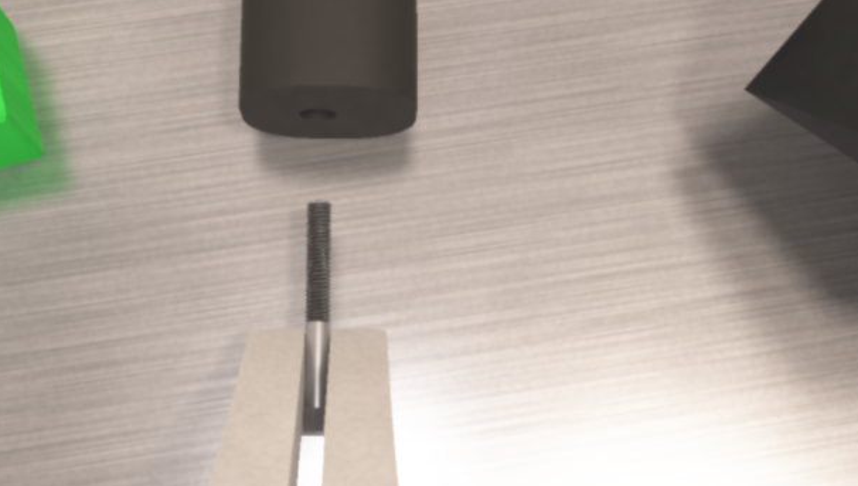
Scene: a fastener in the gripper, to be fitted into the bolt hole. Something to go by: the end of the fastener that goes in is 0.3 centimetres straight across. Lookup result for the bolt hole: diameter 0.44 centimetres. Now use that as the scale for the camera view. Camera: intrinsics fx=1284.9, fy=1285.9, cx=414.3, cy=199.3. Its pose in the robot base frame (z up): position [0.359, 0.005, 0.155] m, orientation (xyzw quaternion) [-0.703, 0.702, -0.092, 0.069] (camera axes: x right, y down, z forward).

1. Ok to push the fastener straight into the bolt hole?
Yes. It's lined up and straight, so slide it straight in.
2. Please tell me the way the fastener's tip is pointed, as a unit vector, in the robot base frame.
[1.00, 0.00, 0.00]
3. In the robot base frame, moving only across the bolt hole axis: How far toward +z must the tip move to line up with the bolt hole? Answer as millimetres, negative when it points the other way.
0
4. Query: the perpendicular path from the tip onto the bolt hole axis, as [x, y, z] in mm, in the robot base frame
[0.0, 0.3, 0.5]
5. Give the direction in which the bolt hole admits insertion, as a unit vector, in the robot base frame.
[1.00, 0.00, 0.00]
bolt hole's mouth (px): [318, 114]
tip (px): [319, 203]
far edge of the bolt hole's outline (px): [317, 119]
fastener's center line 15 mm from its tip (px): [317, 333]
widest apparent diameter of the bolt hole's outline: 38 px
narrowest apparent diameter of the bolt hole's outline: 11 px
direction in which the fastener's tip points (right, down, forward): [-0.01, -0.97, 0.23]
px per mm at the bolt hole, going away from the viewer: 2.5
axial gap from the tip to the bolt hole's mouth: 11 mm
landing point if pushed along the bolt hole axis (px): [320, 115]
